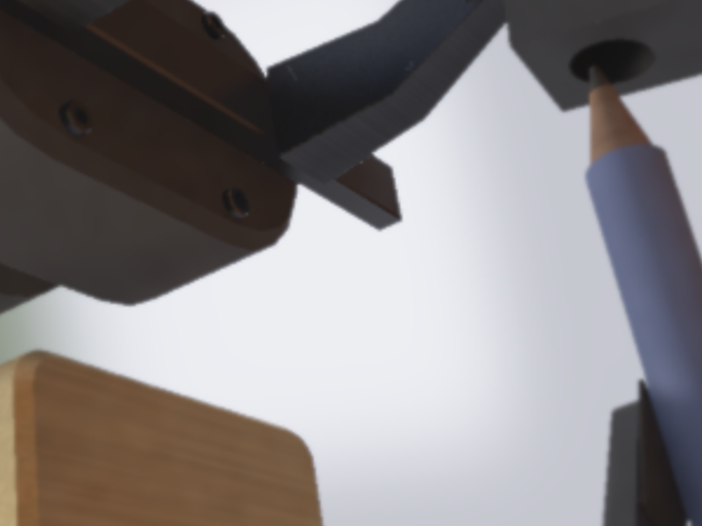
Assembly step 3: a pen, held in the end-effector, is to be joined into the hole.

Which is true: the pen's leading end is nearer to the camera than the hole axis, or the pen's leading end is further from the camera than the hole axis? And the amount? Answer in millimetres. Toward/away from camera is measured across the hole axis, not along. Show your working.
Leading end at [594, 68], hole at [612, 62]
Gap along the axis ≈ 0.2 mm
Pushed straight in, it lands at [594, 67]
Its miss has a component of 2.3 px further from the camera
Scale that way ≈ 4.05 px/mm
Offset = 2.3 / 4.05 = 0.6 mm
=> further, 0.6 mm
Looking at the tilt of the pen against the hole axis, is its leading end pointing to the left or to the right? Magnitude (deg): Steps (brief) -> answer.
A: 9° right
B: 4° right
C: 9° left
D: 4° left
Leading end at [594, 68]
30 mm back along its center line: [662, 280]
If it were straight, that would be at [624, 289]
The difference has a component of 39.0 px to the right
At about 8.6 px/mm, that's 39.0 / 8.6 = 4.5 mm
Its rear end leans asin(4.5 / 30) = 9° that way, so its leading end points to the left
=> C
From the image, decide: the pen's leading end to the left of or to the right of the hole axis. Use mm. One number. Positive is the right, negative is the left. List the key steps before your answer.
Leading end at [594, 68], hole at [612, 62]
Gap along the axis ≈ 0.2 mm
Pushed straight in, it lands at [594, 67]
Its miss has a component of 18.2 px to the left
Scale that way ≈ 7.93 px/mm
Offset = 18.2 / 7.93 = 2.3 mm
=> -2.3
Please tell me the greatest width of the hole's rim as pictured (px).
86 px
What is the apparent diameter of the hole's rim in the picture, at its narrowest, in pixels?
44 px
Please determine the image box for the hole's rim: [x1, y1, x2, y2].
[569, 39, 654, 84]
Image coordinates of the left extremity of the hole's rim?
[569, 68]
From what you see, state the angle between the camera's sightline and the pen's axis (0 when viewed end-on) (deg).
59°
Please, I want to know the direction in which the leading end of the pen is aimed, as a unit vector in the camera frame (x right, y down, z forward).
[-0.26, -0.86, 0.44]
